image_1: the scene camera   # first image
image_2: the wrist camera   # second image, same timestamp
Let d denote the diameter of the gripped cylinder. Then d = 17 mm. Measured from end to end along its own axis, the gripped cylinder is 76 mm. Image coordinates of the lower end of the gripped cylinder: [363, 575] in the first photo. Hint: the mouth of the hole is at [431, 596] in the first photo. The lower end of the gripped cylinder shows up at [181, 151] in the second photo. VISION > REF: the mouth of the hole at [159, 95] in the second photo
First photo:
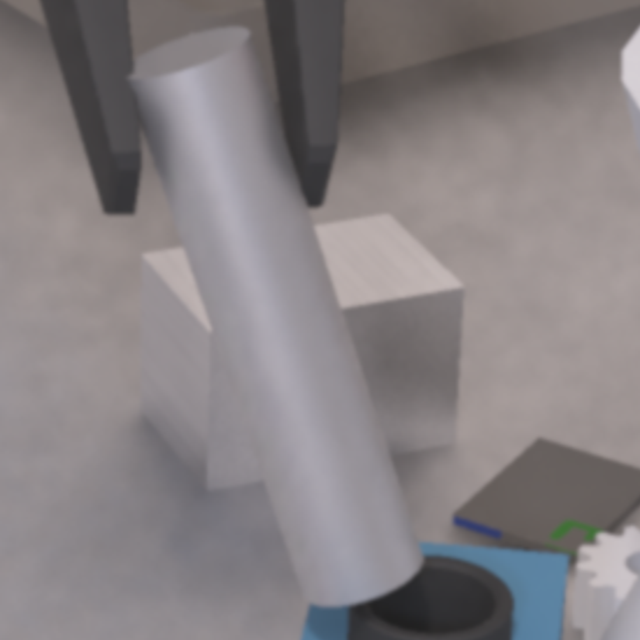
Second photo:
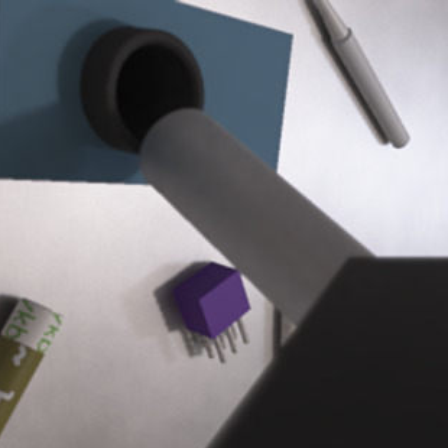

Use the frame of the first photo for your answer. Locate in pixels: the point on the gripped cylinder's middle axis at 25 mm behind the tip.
[307, 410]
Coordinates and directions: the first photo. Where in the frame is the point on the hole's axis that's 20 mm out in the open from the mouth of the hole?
[438, 468]
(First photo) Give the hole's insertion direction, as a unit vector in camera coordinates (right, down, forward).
[-0.05, 0.87, 0.48]
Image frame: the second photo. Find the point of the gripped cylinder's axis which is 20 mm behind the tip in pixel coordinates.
[242, 207]
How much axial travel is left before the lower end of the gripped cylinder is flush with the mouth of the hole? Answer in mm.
4.0 mm
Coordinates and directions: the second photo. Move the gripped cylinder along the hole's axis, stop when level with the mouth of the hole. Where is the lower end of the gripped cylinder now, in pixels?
[166, 148]
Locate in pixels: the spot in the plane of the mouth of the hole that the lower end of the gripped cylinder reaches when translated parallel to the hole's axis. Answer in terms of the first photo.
[362, 600]
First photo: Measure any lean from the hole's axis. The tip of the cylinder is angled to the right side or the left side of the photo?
It is angled to the right side.
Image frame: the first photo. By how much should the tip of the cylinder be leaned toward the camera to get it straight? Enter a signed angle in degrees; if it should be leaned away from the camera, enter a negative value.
-7°
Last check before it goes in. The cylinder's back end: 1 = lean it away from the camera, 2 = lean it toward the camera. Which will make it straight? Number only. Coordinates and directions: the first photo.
2
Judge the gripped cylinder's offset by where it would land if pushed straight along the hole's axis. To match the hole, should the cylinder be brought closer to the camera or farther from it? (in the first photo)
Farther
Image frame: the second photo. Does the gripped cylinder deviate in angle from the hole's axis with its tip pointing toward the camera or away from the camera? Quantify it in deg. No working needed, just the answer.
4° away
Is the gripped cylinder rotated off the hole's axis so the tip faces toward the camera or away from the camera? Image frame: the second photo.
Away
